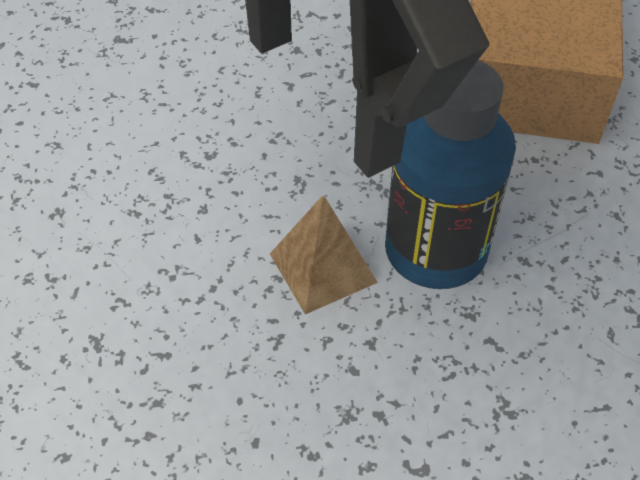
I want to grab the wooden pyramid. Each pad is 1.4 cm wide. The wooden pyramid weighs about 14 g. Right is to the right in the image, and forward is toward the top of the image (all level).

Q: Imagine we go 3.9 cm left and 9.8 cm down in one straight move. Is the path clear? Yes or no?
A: Yes
